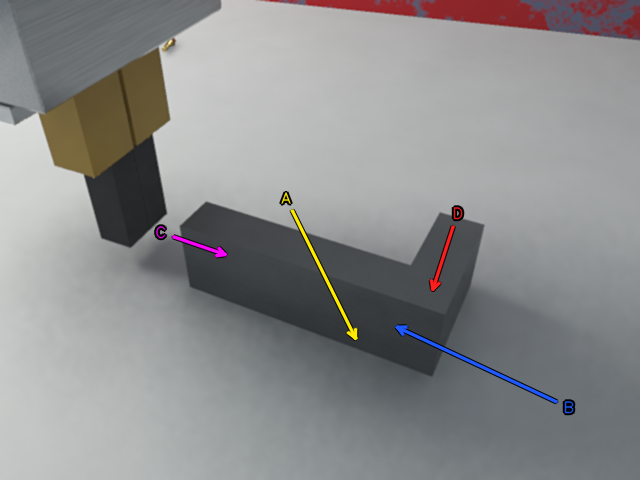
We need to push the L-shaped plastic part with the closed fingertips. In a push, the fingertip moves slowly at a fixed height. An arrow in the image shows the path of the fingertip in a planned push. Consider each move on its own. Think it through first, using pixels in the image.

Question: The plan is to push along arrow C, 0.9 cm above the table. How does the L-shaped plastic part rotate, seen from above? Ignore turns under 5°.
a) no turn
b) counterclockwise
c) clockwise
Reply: Center of mass: (346, 281)
Path: (173, 236) to (225, 254)
The line of the push goes through the center of mass.
That leaves almost no lever to turn it.
Answer: a

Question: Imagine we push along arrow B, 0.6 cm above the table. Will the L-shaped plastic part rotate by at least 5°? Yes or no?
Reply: Center of mass: (346, 281)
Path: (556, 401) to (397, 327)
The line of the push goes through the center of mass.
That leaves almost no lever to turn it.
Answer: No
